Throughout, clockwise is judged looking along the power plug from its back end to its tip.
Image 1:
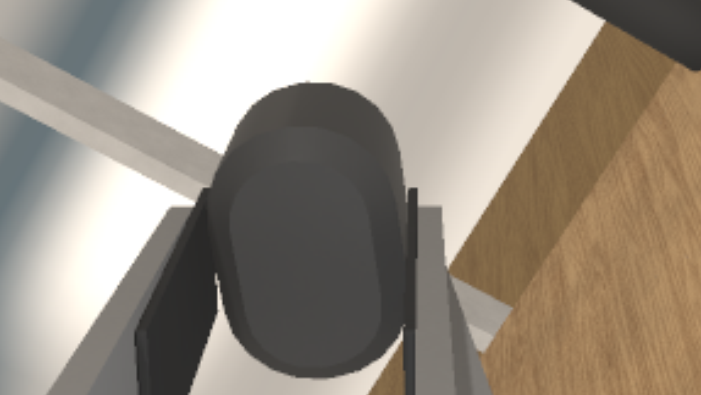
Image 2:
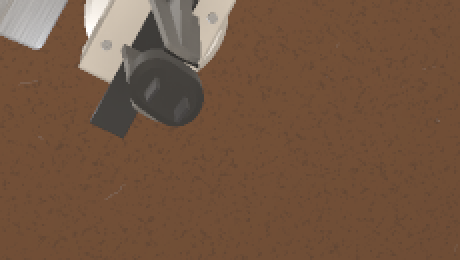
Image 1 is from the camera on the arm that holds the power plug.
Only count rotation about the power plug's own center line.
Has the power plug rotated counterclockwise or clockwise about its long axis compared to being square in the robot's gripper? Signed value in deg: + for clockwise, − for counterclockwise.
-7
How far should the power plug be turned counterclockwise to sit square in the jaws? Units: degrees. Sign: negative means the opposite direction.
-7
